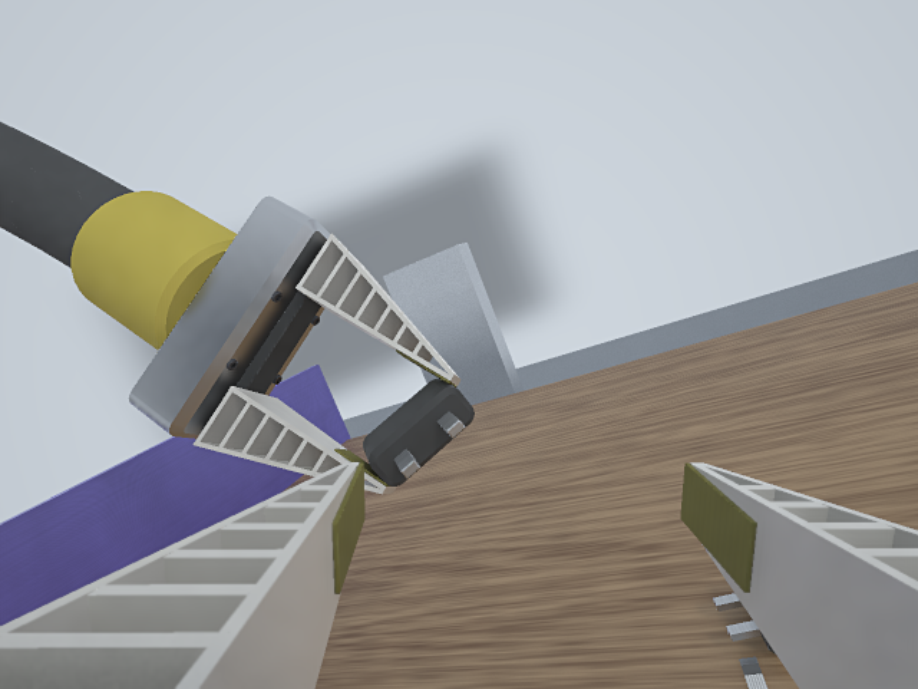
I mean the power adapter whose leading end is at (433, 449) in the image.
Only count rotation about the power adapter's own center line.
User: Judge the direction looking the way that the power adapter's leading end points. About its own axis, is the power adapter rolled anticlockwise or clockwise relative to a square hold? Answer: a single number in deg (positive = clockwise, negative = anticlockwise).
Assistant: -18
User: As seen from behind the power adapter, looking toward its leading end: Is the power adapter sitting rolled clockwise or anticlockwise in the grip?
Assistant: anticlockwise
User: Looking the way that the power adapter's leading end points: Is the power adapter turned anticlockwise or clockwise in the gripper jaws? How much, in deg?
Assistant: 18 degrees anticlockwise
